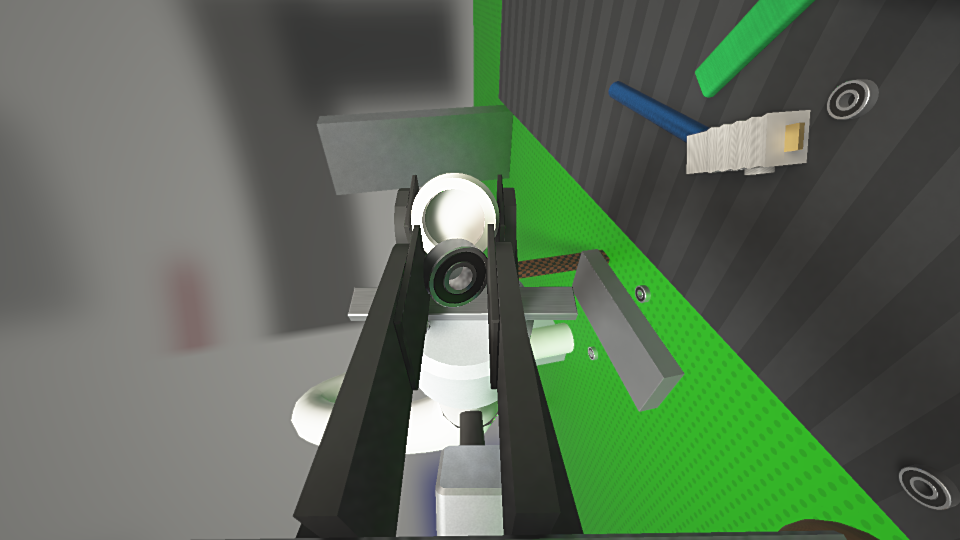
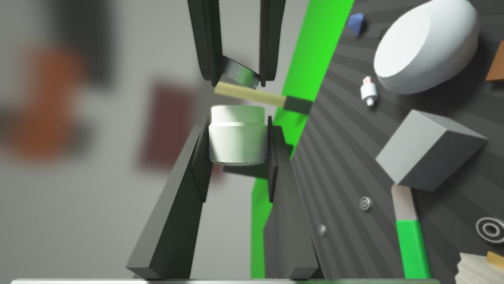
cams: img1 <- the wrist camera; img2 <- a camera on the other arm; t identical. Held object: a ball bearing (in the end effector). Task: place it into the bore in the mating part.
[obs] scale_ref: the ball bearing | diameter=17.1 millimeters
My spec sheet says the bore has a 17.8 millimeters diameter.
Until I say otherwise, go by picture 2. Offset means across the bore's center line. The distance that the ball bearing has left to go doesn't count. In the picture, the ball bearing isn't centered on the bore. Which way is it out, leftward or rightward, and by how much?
Leftward, 1 mm
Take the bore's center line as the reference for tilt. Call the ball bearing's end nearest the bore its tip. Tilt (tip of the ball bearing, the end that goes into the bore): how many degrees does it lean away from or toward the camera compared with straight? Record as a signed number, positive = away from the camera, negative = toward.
18°
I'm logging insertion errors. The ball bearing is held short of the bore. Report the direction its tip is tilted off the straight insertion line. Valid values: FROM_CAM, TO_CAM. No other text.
FROM_CAM
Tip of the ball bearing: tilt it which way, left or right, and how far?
26° to the right
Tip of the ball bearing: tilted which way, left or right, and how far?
26° to the left
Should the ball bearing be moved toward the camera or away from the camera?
away from the camera
